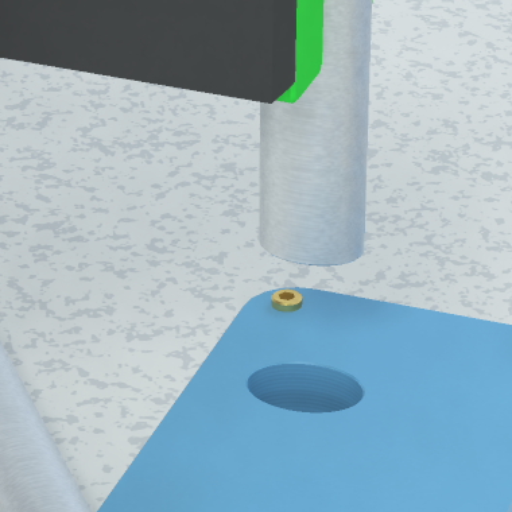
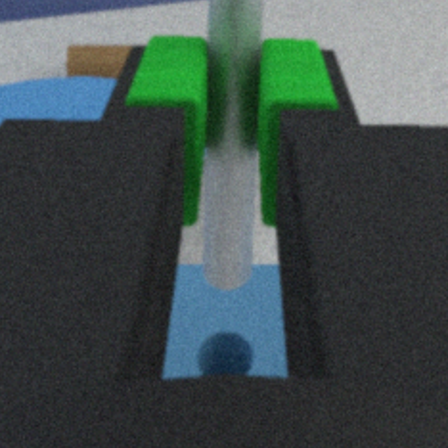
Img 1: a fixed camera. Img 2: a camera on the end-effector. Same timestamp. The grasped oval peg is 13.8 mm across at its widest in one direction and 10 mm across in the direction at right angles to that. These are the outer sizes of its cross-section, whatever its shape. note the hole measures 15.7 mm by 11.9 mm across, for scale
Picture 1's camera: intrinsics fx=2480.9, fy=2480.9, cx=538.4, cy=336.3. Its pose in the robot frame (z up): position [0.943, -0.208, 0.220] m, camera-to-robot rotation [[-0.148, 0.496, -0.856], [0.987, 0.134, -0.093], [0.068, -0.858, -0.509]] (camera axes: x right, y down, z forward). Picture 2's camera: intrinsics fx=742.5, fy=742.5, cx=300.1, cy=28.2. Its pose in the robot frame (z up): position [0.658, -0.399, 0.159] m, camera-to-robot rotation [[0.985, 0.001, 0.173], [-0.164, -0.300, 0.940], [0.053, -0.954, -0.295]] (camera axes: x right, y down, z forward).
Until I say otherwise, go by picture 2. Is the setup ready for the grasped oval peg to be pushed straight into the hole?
Yes. It's lined up and straight, so guide it straight in.
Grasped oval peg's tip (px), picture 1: x=311, y=247
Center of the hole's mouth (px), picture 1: x=305, y=386
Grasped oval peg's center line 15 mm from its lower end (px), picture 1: x=313, y=142
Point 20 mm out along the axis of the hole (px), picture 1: x=308, y=254
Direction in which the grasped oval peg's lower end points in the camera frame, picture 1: [-0.06, 0.86, 0.51]
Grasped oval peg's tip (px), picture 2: x=227, y=269
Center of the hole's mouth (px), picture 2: x=225, y=356
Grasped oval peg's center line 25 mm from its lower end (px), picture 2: x=231, y=160
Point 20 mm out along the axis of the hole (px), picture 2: x=227, y=276
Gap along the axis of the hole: 21 mm
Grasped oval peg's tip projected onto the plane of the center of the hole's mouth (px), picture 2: x=225, y=354
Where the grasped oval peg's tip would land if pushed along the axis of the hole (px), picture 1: x=308, y=387
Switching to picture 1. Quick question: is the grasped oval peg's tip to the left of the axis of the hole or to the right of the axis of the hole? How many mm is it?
0 mm
